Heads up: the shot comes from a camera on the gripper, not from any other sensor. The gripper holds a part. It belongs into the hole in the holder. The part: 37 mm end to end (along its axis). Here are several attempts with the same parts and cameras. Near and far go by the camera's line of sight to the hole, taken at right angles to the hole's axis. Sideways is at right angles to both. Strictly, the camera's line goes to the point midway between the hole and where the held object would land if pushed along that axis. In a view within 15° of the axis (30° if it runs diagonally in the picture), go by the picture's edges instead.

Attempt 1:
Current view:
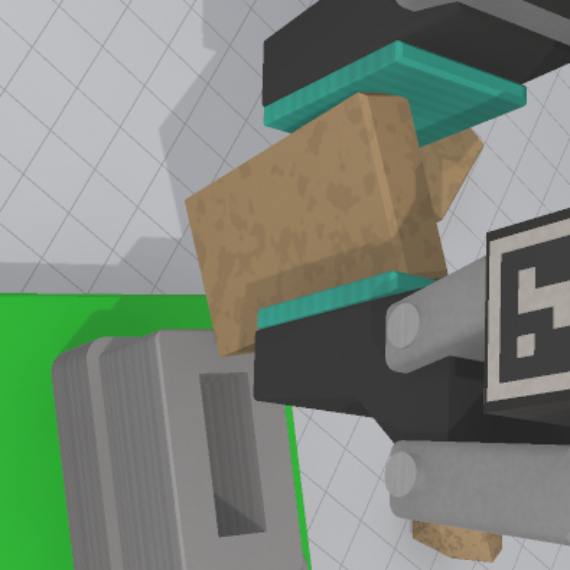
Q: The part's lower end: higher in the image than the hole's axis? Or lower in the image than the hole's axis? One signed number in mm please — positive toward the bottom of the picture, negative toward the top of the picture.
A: -23
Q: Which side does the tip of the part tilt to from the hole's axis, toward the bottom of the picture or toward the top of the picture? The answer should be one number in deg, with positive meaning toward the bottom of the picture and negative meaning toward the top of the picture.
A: 2.9
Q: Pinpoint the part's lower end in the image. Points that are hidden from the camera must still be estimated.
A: (221, 277)
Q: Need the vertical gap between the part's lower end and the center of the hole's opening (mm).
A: 3 mm

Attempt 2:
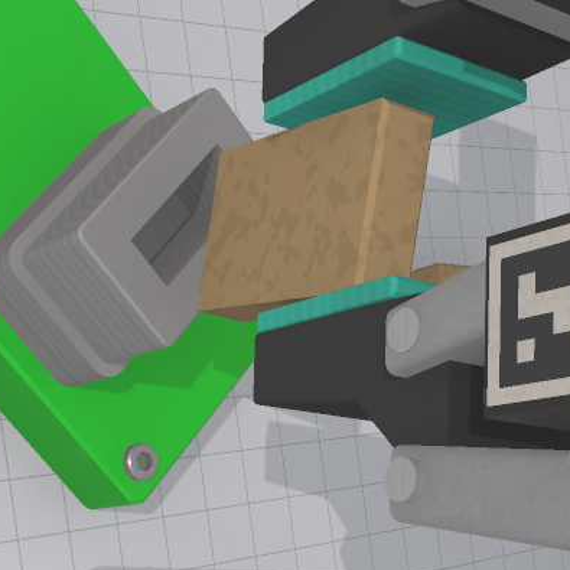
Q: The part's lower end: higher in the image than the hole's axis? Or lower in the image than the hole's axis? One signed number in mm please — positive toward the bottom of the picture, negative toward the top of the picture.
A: 5
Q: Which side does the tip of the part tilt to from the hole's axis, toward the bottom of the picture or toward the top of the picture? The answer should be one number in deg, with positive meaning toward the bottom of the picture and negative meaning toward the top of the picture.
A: -4.0
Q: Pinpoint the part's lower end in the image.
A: (229, 238)
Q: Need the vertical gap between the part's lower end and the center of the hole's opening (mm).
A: 6 mm

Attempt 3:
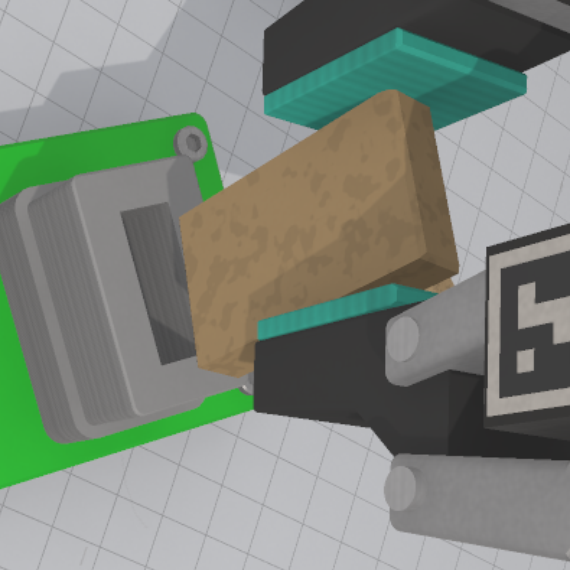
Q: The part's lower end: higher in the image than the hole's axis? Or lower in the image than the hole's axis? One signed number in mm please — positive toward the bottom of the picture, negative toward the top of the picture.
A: 4
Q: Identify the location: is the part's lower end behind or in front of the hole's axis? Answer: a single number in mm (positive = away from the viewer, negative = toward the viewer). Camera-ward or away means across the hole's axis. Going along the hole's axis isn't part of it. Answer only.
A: -4
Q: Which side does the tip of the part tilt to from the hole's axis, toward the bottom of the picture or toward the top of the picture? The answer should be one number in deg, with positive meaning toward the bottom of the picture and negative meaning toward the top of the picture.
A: 8.0
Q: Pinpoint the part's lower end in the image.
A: (205, 299)
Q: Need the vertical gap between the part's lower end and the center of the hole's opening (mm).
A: 15 mm

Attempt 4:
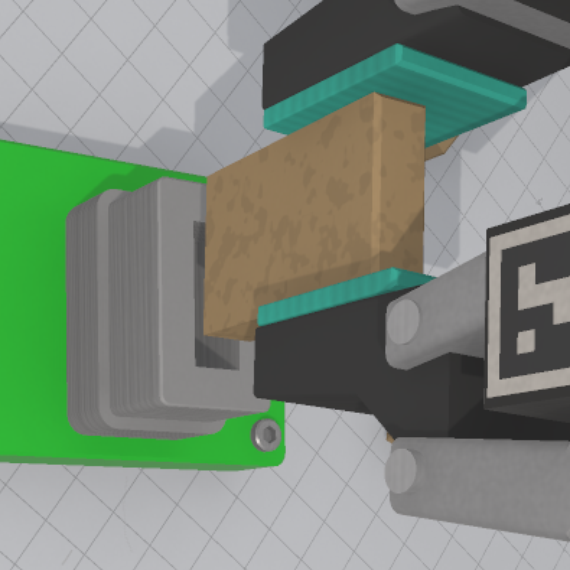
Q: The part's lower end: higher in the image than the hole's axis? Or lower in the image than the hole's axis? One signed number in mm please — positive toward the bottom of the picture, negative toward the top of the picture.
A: -4
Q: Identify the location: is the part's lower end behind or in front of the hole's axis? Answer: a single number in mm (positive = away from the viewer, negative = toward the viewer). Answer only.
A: -11
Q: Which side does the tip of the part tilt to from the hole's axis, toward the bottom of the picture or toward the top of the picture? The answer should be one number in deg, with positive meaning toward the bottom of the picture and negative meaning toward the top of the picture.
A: 0.6
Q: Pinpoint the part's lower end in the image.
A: (225, 260)
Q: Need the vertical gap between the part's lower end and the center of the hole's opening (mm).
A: 20 mm

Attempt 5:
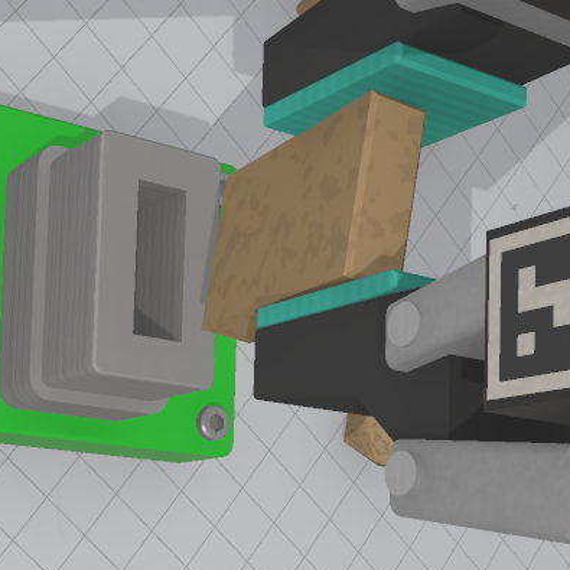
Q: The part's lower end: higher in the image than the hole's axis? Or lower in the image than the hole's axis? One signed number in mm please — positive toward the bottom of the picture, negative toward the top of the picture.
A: 4
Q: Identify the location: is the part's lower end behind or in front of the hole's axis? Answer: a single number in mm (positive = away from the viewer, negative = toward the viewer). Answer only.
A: 3
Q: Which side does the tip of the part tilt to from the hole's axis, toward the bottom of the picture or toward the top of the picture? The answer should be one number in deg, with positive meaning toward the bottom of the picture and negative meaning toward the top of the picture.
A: 2.9
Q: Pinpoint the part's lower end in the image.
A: (236, 261)
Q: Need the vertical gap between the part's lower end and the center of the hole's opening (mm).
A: 13 mm

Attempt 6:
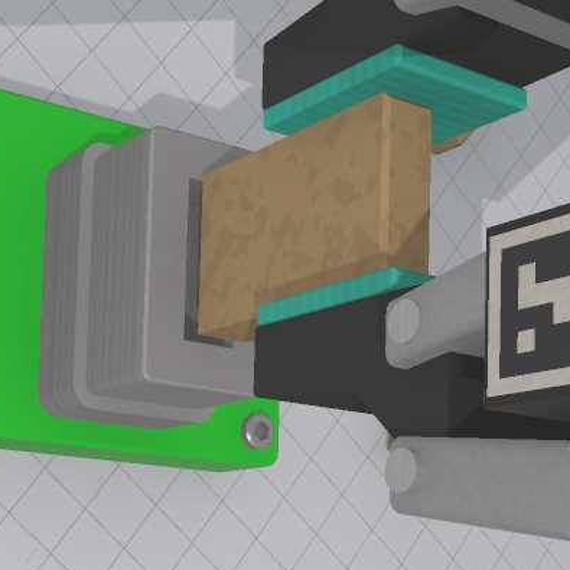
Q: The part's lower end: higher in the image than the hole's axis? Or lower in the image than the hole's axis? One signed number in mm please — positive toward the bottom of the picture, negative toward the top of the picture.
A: 0
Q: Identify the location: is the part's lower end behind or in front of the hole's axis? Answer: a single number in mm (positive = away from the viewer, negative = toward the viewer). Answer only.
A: 0
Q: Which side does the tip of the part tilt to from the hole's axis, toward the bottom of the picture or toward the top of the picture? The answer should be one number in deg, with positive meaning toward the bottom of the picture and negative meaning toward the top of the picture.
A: 0.0
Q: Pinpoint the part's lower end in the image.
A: (220, 260)
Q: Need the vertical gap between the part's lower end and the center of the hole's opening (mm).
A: 2 mm

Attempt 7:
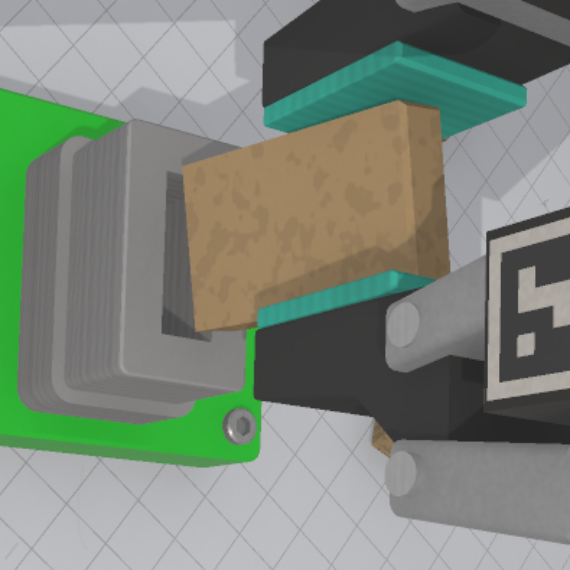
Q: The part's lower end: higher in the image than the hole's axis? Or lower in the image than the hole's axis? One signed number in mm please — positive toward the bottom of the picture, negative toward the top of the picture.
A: 0
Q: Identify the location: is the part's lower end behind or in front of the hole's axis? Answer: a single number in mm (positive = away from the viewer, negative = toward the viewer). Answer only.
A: 0
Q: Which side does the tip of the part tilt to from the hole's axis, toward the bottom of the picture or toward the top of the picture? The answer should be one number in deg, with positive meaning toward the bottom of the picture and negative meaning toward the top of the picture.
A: -5.3
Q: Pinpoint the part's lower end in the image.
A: (205, 251)
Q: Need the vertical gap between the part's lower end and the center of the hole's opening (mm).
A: 4 mm
